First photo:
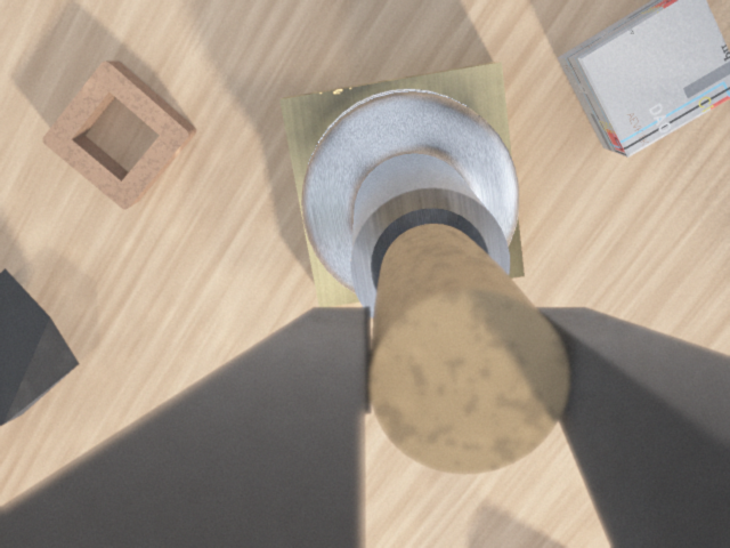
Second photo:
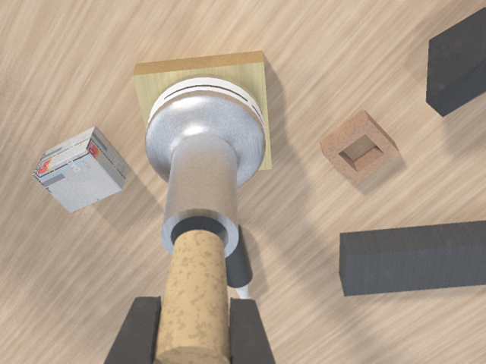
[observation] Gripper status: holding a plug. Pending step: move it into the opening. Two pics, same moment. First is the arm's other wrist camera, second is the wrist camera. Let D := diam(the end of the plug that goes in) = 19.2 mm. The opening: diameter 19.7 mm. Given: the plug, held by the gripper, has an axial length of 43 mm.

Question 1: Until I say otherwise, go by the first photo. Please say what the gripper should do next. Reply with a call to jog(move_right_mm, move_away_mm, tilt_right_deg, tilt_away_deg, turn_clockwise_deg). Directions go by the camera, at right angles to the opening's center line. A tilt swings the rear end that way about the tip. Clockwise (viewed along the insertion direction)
jog(0.0, 0.0, 0, 1, 0)
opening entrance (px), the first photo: (430, 266)
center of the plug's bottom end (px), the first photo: (432, 274)
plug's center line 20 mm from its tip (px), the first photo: (445, 314)
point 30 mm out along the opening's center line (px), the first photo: (450, 331)
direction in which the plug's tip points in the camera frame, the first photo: [0.00, -0.26, 0.97]
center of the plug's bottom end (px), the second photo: (199, 247)
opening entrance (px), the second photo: (199, 237)
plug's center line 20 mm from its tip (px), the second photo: (196, 296)
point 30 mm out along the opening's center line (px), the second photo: (195, 310)
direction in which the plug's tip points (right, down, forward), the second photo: [-0.02, -0.63, 0.78]
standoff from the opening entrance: 4.7 mm
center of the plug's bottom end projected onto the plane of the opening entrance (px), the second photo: (199, 237)
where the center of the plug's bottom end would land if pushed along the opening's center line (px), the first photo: (429, 266)
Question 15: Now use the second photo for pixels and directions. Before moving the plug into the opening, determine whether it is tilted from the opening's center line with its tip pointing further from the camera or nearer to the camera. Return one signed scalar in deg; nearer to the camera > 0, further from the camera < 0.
1.1
